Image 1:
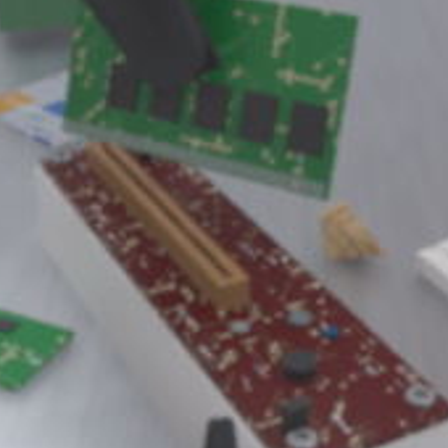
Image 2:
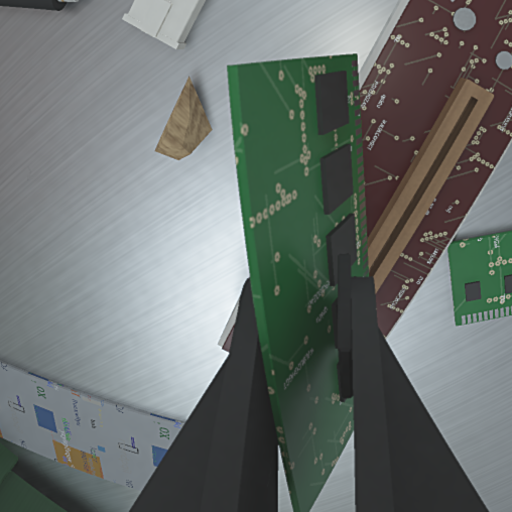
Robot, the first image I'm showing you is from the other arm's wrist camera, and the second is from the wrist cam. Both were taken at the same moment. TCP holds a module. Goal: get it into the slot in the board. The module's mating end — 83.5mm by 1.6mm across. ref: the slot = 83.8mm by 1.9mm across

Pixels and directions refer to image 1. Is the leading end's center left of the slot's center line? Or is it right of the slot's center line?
right

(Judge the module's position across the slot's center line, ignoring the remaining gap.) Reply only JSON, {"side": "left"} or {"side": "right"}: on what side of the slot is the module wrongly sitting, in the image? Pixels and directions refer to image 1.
{"side": "right"}

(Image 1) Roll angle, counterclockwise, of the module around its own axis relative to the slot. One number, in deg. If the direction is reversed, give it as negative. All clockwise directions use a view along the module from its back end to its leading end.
32

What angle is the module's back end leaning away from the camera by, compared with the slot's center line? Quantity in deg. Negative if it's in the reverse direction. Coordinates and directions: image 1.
16

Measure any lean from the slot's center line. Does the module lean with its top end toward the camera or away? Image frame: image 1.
away

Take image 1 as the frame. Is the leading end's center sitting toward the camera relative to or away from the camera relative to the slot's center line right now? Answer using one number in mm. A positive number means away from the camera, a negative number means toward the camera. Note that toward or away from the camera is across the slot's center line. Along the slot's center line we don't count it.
1.5

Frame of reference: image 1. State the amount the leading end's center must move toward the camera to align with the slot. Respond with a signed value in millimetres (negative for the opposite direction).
1.5

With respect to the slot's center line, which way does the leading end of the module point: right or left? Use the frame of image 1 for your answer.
left

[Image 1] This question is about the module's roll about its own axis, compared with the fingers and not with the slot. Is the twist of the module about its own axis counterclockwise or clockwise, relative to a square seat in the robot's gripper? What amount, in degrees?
counterclockwise, 3°
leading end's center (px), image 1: [185, 163]
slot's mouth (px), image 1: [158, 202]
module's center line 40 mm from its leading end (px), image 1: [207, 12]
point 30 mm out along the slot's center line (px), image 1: [153, 98]
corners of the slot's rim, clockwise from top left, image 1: [100, 146], [106, 145], [230, 272], [222, 274]
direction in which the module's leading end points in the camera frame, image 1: [-0.13, 0.97, 0.22]
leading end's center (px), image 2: [364, 243]
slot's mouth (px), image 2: [387, 246]
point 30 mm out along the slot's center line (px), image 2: [396, 306]
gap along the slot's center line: 10.6 mm
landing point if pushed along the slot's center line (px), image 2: [363, 227]
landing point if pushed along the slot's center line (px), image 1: [186, 198]

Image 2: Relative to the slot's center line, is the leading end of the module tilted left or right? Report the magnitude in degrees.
right, 19°
